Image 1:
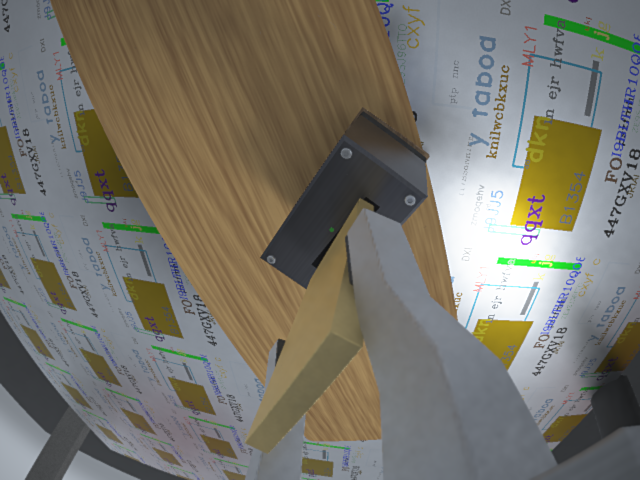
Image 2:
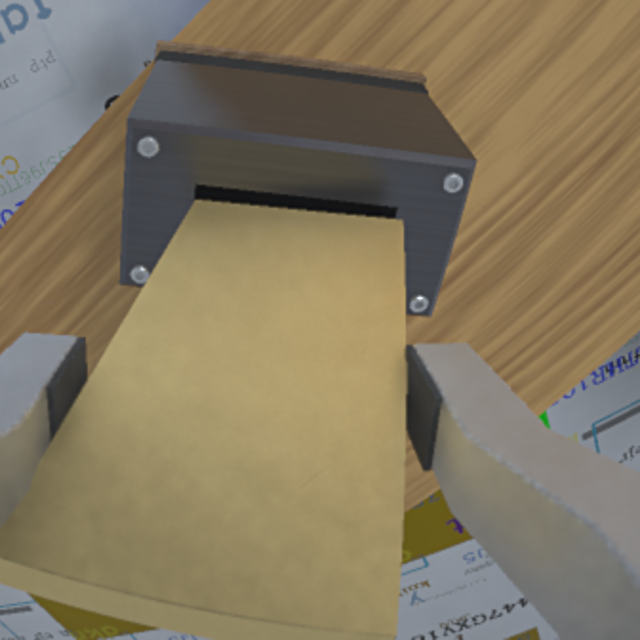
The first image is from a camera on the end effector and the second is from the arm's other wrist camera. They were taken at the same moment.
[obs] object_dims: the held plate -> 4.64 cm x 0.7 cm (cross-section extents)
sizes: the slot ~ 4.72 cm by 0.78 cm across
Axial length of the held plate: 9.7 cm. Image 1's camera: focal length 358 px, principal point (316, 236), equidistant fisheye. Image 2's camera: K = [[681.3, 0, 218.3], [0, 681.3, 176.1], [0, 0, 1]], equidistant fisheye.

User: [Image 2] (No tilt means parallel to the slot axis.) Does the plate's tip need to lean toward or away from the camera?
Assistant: It needs to lean toward the camera.

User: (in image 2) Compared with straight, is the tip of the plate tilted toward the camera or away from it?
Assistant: The tip is tilted 2° away from the camera.

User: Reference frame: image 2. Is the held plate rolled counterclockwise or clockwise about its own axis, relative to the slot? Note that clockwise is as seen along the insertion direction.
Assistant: Counterclockwise

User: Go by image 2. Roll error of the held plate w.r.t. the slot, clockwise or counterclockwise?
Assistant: Counterclockwise

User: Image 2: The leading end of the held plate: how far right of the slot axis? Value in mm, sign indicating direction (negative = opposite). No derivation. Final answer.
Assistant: 0

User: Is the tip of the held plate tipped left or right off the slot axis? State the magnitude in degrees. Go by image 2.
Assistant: 10° right

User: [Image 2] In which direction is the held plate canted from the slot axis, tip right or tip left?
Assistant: Right

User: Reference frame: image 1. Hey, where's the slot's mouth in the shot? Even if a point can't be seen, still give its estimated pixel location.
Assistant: (343, 237)

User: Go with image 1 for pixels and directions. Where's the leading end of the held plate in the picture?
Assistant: (340, 244)

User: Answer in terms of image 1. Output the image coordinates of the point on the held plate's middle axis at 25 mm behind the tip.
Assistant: (334, 267)

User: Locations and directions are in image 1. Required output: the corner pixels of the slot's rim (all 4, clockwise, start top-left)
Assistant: (365, 196), (380, 206), (323, 273), (311, 264)

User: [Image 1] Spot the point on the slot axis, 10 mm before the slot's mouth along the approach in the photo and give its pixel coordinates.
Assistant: (339, 248)

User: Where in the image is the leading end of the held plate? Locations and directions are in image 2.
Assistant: (297, 223)

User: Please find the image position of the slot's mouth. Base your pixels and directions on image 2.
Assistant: (295, 211)

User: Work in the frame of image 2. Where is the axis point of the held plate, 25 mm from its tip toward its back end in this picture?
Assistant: (281, 283)

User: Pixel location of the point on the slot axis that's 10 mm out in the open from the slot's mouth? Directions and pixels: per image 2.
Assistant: (298, 232)

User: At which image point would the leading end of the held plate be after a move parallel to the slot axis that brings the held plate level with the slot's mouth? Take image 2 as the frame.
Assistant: (295, 211)

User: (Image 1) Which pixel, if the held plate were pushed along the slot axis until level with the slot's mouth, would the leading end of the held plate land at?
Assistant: (343, 237)
